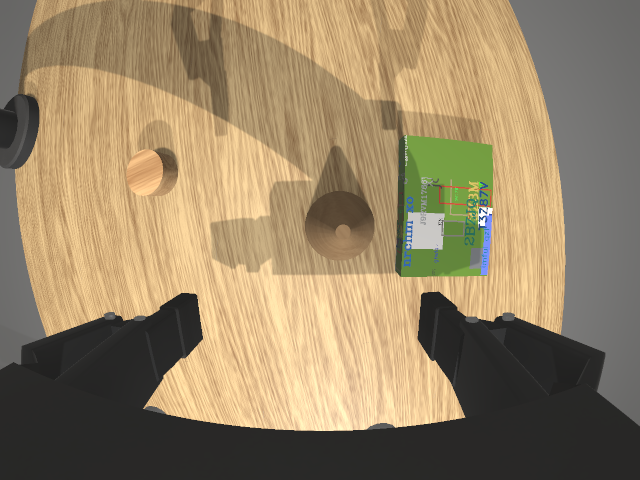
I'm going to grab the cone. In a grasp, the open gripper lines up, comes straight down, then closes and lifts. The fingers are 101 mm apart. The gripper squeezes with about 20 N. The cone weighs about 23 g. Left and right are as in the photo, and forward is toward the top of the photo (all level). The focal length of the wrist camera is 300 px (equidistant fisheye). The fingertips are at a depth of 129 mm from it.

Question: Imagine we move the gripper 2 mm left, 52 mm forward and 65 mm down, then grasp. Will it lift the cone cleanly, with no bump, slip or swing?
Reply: No.
